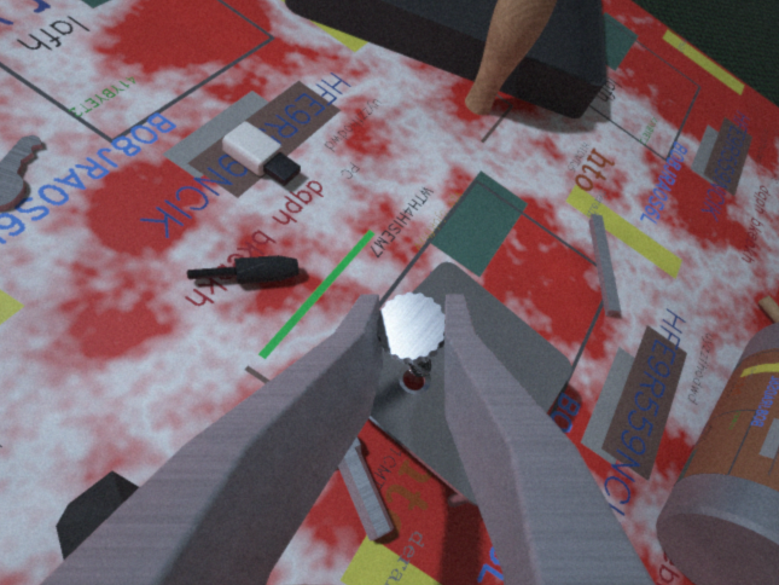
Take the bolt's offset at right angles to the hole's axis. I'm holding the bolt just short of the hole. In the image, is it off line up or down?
up
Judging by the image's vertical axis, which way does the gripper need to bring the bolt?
Down
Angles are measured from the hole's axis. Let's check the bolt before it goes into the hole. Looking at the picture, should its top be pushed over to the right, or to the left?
Right
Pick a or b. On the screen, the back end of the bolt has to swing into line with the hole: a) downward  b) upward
b
